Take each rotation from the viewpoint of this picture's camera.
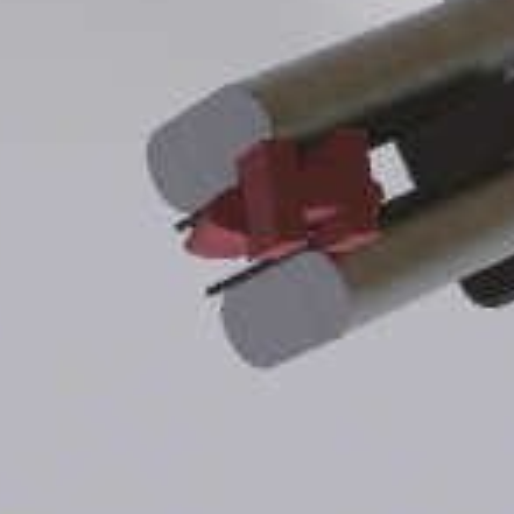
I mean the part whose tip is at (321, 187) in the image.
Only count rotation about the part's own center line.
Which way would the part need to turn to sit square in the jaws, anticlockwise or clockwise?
anticlockwise
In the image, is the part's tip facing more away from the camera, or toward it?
toward
